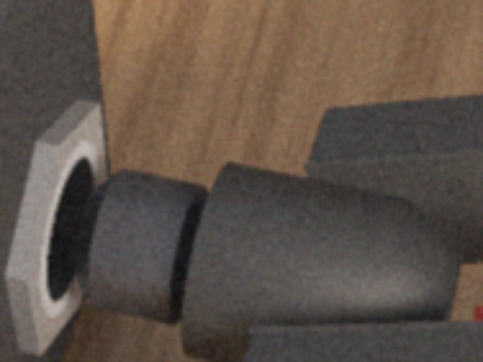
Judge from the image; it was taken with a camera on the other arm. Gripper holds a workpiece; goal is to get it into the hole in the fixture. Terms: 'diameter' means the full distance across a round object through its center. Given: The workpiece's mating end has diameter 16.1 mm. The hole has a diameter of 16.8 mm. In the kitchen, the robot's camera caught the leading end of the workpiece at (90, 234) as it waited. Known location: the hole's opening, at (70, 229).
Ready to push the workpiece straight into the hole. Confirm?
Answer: Yes. It's lined up and straight, so push it straight in.
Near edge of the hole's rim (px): (51, 225)
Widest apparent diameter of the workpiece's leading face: 100 px
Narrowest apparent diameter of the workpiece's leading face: 24 px
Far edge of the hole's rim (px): (87, 233)
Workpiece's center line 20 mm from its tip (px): (261, 271)
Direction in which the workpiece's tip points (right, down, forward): [-0.96, -0.22, 0.17]
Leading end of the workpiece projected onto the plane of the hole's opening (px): (70, 229)
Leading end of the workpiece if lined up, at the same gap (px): (90, 234)
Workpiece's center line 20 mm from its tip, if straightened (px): (261, 271)
